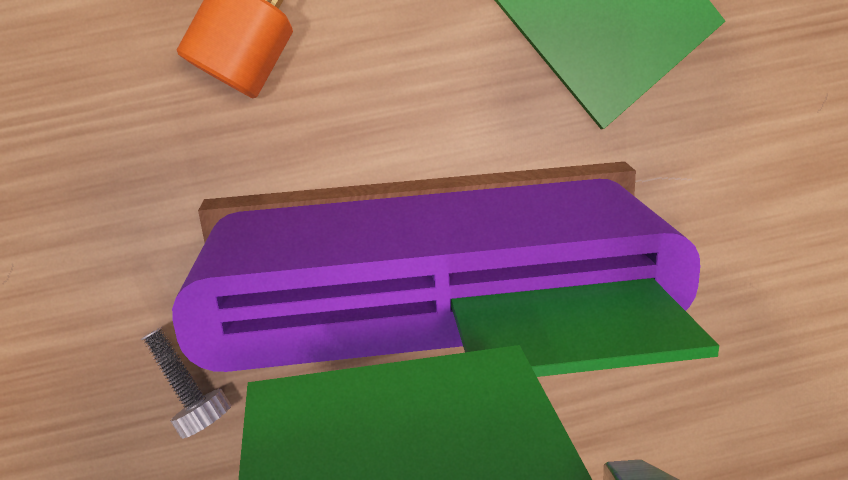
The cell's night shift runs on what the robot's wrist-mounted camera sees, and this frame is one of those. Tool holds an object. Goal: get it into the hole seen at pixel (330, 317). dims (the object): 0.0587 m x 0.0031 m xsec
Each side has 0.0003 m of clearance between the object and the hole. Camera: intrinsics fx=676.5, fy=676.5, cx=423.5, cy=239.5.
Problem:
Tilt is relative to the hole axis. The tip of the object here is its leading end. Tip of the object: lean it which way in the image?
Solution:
Right
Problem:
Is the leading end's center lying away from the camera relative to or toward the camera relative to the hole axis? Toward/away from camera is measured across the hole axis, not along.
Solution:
toward
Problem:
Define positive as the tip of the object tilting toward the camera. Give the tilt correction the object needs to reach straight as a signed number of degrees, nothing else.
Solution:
-3
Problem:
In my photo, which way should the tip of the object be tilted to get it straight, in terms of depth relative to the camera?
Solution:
Away from the camera
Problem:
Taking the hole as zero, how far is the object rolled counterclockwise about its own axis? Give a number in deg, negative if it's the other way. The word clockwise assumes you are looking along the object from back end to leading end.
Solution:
-1
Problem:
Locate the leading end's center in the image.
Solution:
(387, 368)
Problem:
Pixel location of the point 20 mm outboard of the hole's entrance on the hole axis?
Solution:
(328, 355)
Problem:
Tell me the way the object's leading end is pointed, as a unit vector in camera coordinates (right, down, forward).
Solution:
[-0.17, -0.42, 0.89]
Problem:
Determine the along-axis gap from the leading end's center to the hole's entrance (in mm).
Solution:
43.2
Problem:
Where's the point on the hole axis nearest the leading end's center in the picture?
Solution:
(325, 411)
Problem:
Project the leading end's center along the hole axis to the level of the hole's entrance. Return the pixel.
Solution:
(379, 282)
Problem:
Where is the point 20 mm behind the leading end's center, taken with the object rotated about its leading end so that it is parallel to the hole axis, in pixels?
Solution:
(393, 426)
